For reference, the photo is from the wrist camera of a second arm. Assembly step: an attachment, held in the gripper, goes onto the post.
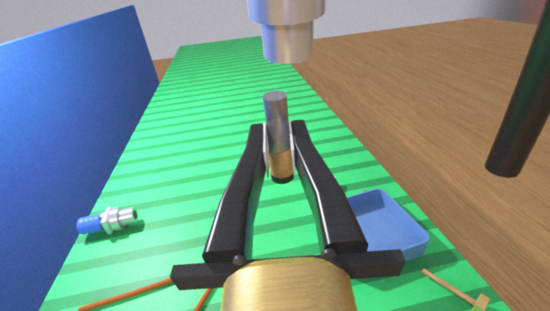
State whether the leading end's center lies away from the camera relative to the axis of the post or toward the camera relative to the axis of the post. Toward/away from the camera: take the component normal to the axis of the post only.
Toward
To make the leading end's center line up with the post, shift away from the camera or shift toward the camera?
Away
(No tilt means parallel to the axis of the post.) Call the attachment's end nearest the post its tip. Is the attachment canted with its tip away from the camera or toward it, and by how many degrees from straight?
Tip away from the camera, 7.7°
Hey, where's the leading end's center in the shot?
(288, 53)
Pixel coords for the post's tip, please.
(274, 95)
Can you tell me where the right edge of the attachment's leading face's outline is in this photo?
(312, 51)
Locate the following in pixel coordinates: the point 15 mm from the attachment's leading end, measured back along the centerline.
(287, 24)
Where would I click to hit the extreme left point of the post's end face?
(262, 96)
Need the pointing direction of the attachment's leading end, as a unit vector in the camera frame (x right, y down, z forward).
[0.07, 0.72, 0.69]
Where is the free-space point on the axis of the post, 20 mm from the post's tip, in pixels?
(271, 64)
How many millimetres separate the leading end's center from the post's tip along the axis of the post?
28 mm
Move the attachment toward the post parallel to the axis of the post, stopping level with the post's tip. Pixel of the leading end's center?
(291, 102)
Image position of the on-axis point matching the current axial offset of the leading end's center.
(269, 49)
